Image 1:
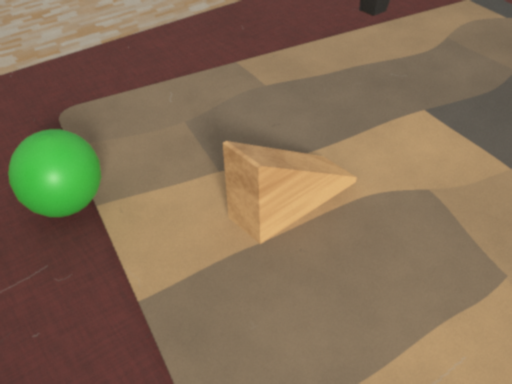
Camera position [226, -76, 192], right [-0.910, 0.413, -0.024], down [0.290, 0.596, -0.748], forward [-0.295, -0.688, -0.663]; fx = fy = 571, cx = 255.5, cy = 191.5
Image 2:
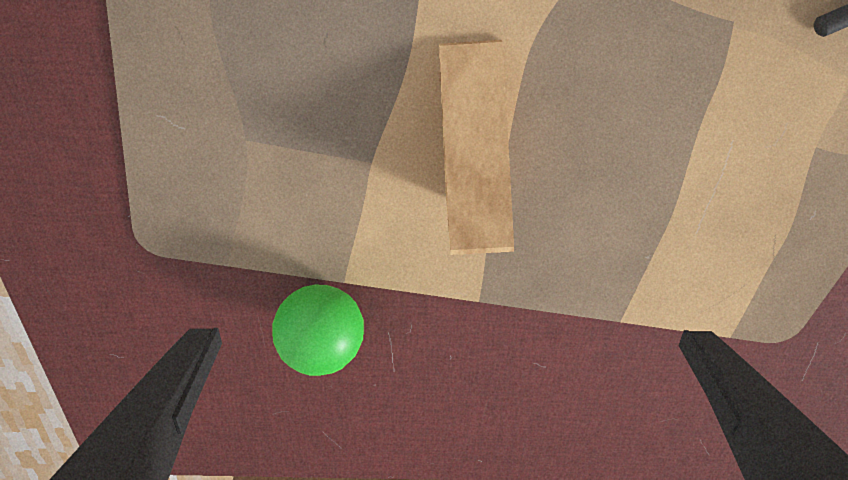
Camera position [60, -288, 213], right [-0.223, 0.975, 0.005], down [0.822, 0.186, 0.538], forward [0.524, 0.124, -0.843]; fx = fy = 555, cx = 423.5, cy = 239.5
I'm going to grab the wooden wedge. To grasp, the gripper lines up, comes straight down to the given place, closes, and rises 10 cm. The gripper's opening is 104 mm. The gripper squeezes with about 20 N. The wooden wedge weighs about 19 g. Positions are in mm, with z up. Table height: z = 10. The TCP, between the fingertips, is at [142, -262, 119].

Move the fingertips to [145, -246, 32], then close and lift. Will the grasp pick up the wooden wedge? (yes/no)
yes

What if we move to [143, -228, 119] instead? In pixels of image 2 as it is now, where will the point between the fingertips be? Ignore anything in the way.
[590, 362]

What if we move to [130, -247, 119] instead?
[534, 308]
